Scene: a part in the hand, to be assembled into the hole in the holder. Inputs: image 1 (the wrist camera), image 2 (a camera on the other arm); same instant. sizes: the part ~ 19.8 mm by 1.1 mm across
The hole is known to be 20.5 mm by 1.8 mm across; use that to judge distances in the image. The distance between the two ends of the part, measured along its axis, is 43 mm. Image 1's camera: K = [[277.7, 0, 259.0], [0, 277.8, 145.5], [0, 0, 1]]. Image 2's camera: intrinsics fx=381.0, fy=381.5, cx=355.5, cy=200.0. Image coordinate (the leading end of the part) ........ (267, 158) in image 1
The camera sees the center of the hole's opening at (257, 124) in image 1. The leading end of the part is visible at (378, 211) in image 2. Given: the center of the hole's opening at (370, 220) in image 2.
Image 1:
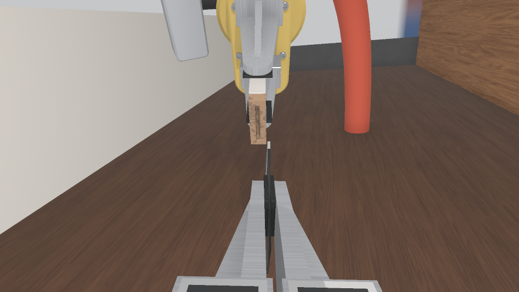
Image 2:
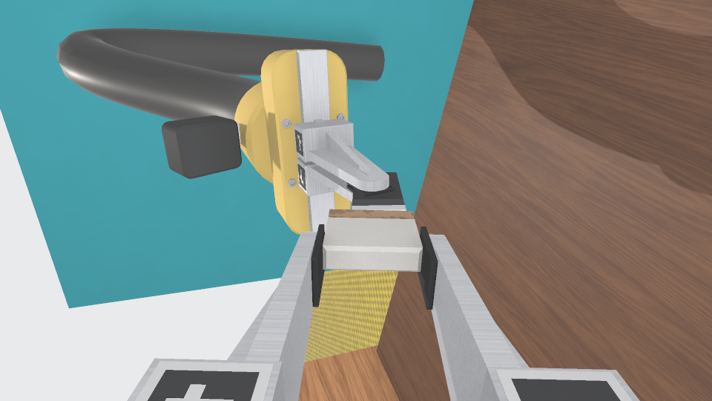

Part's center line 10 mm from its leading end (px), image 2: (377, 200)
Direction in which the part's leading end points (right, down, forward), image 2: [-0.02, 0.39, -0.92]
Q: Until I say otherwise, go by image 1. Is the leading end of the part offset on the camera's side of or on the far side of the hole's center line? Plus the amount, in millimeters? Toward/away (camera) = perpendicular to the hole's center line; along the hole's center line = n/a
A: 3 mm to the far side
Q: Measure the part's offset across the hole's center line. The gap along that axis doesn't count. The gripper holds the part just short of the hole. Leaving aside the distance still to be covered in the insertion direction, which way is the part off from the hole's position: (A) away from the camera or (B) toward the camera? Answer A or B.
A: A
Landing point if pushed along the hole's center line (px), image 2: (380, 233)
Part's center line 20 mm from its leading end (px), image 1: (268, 198)
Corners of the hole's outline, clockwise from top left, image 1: (255, 106), (259, 106), (260, 140), (256, 140)
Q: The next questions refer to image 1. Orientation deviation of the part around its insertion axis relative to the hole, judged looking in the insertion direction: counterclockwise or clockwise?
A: clockwise
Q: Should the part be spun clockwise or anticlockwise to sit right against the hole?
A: anticlockwise
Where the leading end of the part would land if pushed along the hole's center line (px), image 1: (267, 129)
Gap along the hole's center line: 17 mm
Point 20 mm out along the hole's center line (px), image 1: (256, 157)
